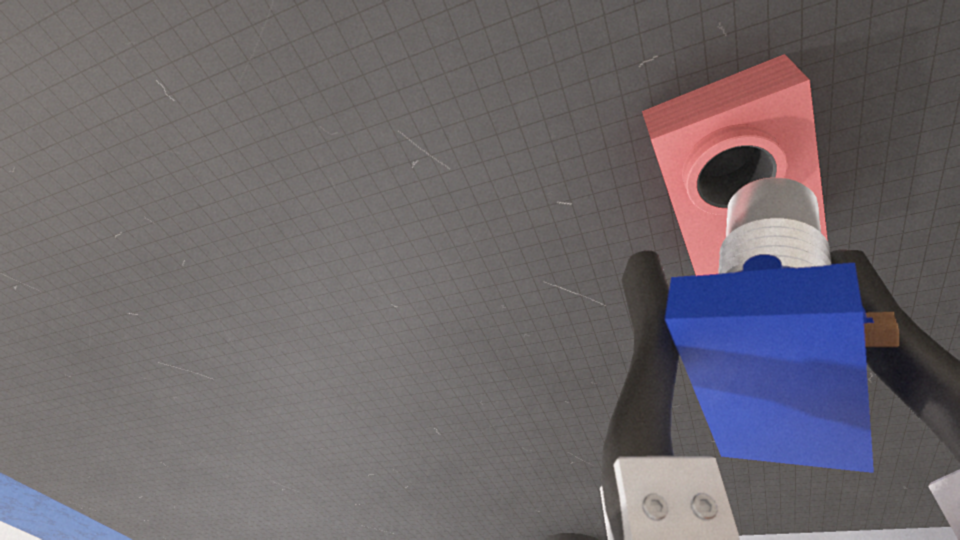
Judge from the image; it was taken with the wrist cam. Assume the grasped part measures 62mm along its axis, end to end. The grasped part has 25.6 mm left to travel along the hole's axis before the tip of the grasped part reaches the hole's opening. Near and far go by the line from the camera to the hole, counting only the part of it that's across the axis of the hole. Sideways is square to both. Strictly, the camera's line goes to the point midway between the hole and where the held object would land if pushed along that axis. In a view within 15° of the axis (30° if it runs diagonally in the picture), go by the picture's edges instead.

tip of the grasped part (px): (771, 207)
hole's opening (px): (735, 178)
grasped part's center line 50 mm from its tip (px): (774, 352)
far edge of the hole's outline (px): (748, 201)
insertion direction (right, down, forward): [0.10, -0.67, 0.74]
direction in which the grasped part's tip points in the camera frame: [0.34, -0.72, 0.61]
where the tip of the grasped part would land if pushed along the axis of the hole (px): (744, 160)
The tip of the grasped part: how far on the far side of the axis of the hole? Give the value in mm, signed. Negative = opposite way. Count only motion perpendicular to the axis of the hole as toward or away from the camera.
-5.0
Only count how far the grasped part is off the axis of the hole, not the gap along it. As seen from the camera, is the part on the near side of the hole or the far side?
near
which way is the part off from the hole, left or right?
right
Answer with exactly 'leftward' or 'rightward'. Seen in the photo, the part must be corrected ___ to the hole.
leftward
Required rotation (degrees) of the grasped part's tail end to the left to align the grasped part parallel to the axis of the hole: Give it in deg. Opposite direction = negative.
-15.5
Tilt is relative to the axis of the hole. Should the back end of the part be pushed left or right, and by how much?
Right, 15.5°
